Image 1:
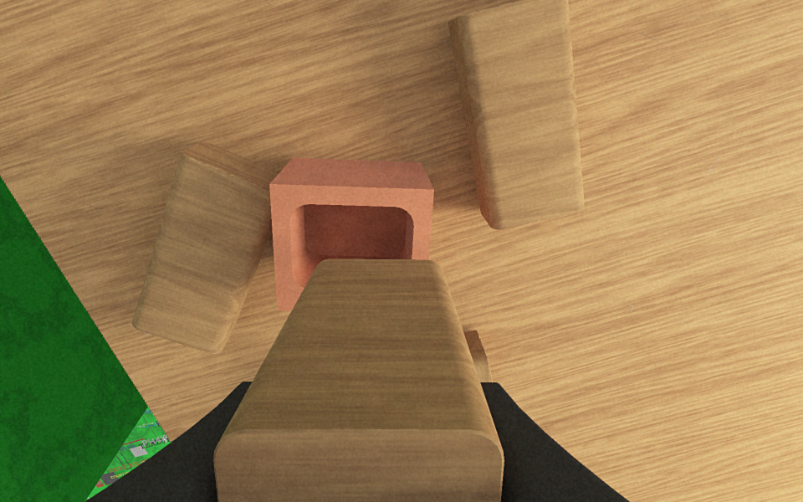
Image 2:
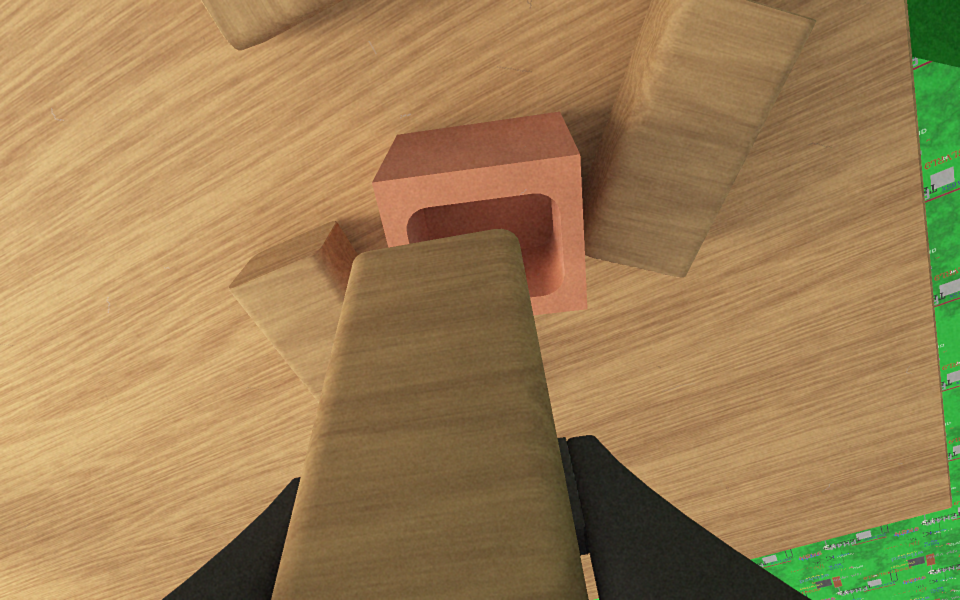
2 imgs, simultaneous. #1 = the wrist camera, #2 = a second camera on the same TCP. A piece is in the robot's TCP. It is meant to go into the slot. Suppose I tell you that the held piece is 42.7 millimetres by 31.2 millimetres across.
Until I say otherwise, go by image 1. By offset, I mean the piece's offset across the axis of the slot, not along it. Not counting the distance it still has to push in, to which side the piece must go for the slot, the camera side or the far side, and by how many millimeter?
To the camera side, 6.6 mm.
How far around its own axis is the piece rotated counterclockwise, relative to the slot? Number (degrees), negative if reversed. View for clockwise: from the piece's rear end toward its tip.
2
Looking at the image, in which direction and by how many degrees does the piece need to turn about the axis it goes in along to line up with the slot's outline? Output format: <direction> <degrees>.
clockwise 2
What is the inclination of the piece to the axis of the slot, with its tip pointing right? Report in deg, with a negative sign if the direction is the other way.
3
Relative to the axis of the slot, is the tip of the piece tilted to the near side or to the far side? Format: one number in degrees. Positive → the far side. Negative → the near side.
7
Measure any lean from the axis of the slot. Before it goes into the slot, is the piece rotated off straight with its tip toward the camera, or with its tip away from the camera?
It's rotated with its tip away from the camera.
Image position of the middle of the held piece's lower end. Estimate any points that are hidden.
(379, 303)
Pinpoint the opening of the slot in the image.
(352, 249)
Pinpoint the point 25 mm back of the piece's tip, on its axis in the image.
(376, 336)
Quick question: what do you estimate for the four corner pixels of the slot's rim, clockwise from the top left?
(288, 203), (415, 207), (409, 291), (292, 289)
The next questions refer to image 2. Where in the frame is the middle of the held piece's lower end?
(444, 289)
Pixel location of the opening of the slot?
(487, 253)
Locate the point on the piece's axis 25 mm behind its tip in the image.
(443, 355)
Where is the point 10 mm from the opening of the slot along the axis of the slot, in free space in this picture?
(487, 268)
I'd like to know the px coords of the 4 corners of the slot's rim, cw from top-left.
(401, 210), (558, 190), (566, 293), (424, 309)
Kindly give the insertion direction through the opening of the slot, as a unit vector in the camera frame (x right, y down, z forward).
[0.01, -0.53, 0.85]
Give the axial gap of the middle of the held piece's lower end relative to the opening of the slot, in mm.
30.8
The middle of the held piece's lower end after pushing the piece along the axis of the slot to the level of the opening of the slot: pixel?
(450, 238)
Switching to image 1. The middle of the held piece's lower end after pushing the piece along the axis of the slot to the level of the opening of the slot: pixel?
(378, 266)
